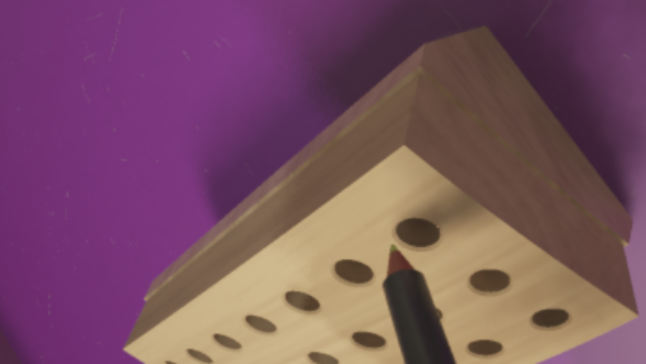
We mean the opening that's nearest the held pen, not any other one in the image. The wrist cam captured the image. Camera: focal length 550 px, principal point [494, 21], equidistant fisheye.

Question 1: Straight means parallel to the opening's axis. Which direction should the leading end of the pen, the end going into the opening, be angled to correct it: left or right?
right
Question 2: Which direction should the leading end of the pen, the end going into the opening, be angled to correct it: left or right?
right
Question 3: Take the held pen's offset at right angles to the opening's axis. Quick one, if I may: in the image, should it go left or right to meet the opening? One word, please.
right
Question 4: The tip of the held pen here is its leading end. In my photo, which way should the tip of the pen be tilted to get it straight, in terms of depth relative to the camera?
Toward the camera
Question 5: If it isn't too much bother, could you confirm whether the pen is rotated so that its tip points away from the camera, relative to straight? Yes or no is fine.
Yes
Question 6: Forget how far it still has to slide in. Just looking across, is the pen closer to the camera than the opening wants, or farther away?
farther away
